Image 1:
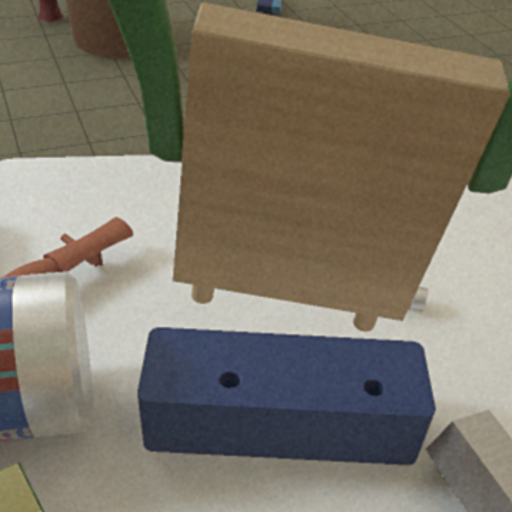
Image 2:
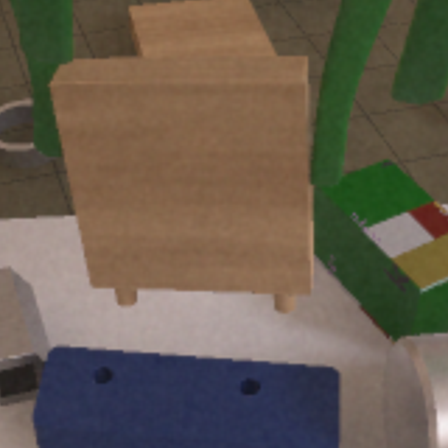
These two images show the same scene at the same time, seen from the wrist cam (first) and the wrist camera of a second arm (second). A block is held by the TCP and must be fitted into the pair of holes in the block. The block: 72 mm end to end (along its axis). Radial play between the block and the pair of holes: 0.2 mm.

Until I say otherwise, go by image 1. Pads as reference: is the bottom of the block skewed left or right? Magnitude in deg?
6° left

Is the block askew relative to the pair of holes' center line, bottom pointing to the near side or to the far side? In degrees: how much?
3° to the far side

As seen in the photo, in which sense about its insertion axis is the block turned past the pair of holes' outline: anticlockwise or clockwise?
clockwise

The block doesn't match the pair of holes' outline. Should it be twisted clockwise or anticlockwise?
anticlockwise

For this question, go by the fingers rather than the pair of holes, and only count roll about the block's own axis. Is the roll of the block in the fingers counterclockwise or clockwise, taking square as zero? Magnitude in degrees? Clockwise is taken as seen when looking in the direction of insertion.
1° counterclockwise

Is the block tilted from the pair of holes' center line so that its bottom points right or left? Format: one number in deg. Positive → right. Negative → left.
-6

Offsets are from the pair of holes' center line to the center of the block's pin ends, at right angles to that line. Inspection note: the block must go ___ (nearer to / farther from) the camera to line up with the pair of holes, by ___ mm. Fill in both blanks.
Farther from, 2.9 mm

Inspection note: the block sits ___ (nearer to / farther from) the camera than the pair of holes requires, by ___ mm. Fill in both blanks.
Nearer to, 2.9 mm
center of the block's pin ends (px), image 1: [282, 311]
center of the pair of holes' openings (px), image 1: [301, 383]
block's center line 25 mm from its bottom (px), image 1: [302, 239]
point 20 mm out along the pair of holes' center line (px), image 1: [309, 336]
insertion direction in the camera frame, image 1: [-0.05, 0.69, 0.72]
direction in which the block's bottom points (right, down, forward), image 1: [-0.15, 0.63, 0.76]
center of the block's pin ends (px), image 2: [205, 304]
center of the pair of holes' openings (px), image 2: [175, 380]
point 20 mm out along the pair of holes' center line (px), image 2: [174, 334]
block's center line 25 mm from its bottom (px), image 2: [197, 230]
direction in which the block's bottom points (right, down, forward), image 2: [0.13, 0.73, 0.68]
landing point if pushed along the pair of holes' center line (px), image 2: [203, 377]
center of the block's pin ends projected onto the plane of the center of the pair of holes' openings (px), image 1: [274, 387]

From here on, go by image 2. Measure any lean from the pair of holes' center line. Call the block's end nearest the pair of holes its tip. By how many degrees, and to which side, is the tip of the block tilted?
5° to the right

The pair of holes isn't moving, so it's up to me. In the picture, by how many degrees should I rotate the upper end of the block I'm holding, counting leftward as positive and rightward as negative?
-5°

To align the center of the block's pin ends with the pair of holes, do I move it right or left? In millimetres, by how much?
8.2 mm left
